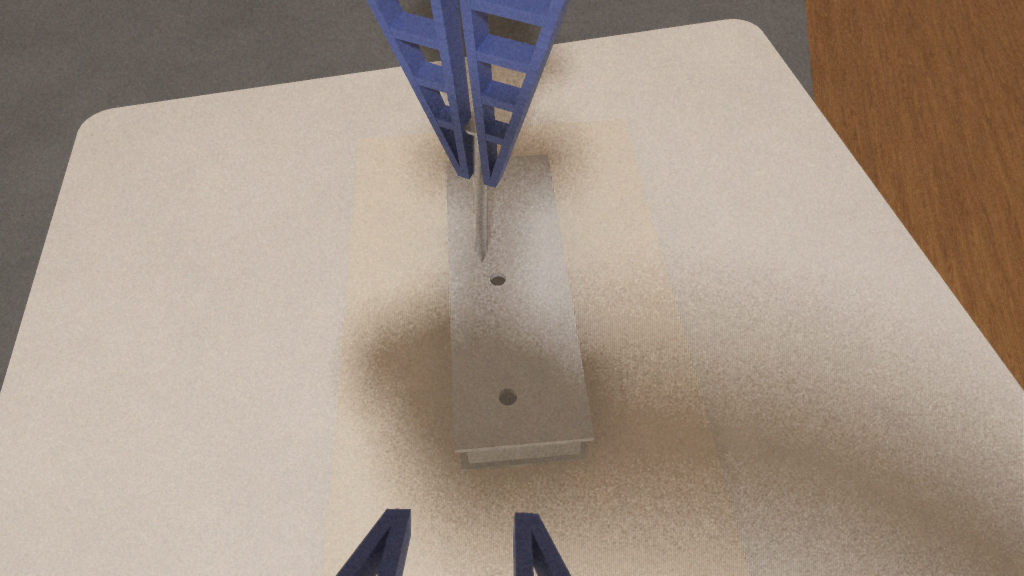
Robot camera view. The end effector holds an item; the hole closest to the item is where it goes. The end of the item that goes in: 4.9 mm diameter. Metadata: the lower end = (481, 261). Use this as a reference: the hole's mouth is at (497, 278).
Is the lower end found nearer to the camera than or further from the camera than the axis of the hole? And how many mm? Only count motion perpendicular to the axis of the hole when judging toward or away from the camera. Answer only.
3.5 mm further

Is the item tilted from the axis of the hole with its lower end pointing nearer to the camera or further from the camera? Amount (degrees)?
2° nearer

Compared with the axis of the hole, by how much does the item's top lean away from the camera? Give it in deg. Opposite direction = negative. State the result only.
+2

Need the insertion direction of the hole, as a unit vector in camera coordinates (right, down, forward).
[0.02, 0.54, 0.84]

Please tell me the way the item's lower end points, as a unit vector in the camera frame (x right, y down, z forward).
[-0.03, 0.57, 0.82]

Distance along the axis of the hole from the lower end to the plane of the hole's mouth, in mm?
8.7 mm

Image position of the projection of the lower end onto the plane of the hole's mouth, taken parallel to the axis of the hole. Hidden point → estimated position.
(483, 273)

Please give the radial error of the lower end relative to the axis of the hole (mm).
6.9
